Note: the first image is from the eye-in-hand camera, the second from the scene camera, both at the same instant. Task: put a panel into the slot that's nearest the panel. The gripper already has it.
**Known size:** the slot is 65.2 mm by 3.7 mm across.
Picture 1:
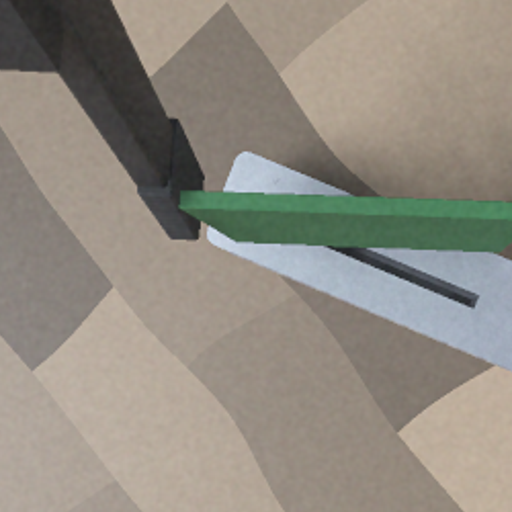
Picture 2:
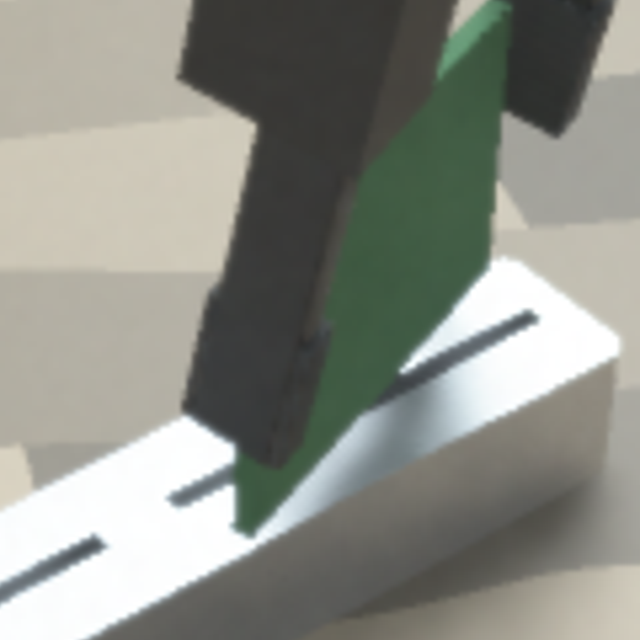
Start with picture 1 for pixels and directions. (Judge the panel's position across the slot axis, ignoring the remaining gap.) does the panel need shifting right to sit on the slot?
no
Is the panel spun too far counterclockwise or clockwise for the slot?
Counterclockwise
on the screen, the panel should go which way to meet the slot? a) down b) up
a
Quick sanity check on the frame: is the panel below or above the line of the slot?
Above
